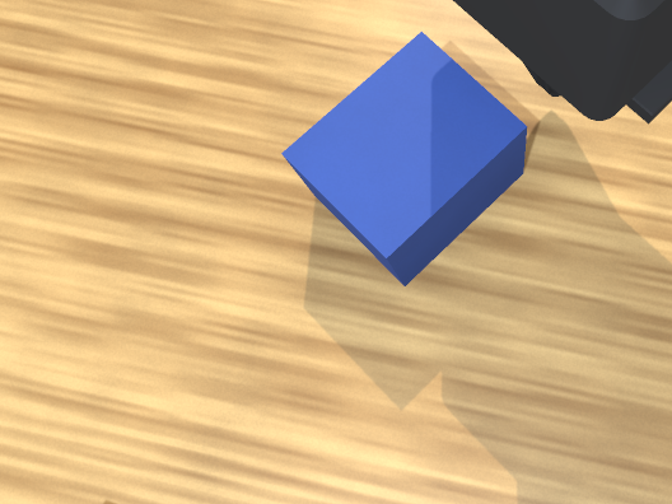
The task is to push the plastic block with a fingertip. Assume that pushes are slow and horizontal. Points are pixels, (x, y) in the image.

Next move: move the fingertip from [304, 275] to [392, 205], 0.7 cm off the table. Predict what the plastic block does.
It slides along with almost no turn.
